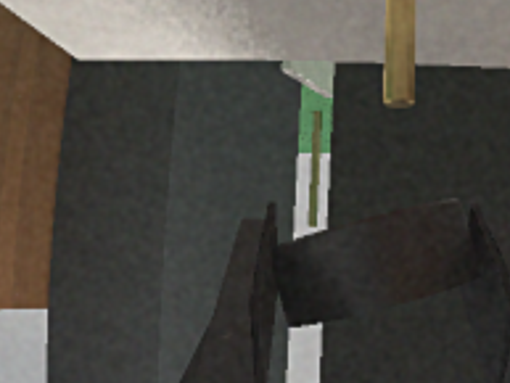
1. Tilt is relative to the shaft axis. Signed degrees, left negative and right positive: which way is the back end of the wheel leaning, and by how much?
+17°
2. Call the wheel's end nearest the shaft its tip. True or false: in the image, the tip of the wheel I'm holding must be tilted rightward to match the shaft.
True
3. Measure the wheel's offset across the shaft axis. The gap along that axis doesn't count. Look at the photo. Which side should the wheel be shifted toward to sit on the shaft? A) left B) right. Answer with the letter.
B
